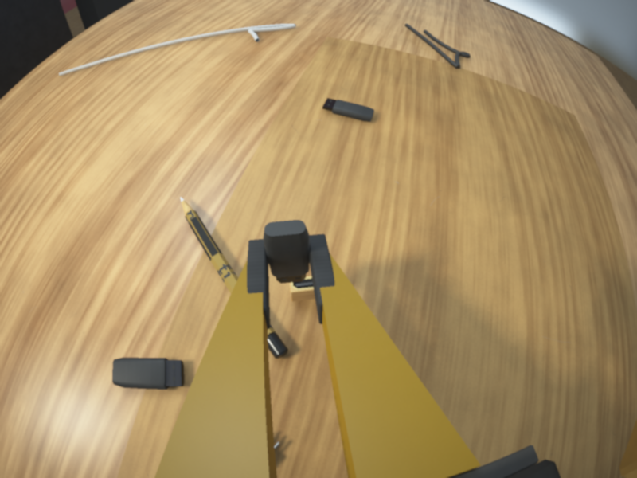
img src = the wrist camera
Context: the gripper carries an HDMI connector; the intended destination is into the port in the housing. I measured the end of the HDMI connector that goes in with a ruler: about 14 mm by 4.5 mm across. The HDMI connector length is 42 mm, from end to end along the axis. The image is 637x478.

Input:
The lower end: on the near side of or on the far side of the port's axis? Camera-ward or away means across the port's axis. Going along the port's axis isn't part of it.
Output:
Near side

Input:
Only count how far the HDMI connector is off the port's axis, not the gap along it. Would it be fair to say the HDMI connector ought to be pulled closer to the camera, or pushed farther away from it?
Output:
pushed

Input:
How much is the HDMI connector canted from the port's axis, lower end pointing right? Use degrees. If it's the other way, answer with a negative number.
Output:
+1

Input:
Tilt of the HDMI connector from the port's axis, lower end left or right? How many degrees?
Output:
Right, 1 deg

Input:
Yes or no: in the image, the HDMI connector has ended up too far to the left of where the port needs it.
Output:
Yes

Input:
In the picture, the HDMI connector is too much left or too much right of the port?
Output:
Too much left

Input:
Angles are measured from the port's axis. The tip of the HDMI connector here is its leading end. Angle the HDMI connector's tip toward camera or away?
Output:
away
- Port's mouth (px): [306, 283]
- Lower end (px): [291, 278]
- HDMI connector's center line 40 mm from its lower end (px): [285, 231]
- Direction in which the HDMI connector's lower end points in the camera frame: [-0.02, 0.53, 0.85]
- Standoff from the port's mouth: 14.8 mm
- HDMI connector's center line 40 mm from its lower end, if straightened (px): [287, 233]
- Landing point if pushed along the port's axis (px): [292, 289]
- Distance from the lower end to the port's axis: 8.3 mm
